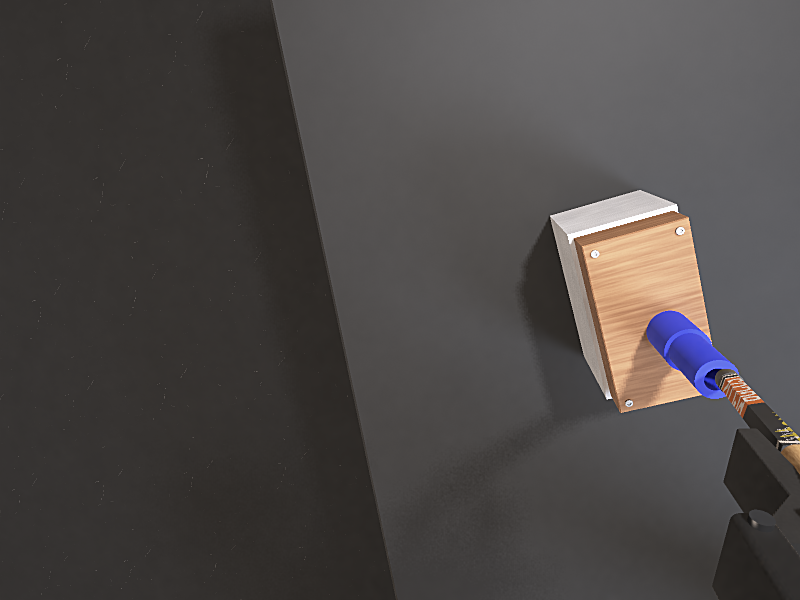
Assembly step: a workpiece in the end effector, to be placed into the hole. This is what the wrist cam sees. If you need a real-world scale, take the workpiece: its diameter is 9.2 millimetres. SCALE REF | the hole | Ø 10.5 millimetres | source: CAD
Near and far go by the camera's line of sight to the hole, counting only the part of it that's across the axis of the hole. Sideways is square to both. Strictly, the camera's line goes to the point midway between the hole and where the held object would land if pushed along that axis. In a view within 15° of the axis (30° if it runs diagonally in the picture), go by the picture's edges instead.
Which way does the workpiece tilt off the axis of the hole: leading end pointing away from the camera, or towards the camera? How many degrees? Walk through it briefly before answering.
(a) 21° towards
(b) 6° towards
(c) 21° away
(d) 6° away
Leading end at (726, 378)
50 mm back along its center line: (747, 402)
If it were straight, that would be at (789, 439)
The difference has a component of 48.0 px towards the camera
At about 2.7 px/mm, that's 48.0 / 2.7 = 17.8 mm
Its back end leans asin(17.8 / 50) = 21° that way, so its leading end points away from the camera
=> c
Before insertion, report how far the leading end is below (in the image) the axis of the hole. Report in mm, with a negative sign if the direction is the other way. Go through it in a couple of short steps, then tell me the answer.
Leading end at (726, 378), hole at (716, 379)
Gap along the axis ≈ 8.2 mm
Pushed straight in, it lands at (718, 371)
Its miss has a component of 7.4 px up in the image
Scale that way ≈ 2.44 px/mm
Offset = 7.4 / 2.44 = 3.0 mm
=> -3.0
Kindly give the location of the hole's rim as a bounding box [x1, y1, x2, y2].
[704, 368, 729, 390]
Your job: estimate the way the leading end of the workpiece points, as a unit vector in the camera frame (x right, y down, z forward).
[0.38, -0.05, 0.93]
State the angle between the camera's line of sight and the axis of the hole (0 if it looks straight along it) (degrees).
32°
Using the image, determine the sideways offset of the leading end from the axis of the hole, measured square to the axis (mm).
4.0 mm
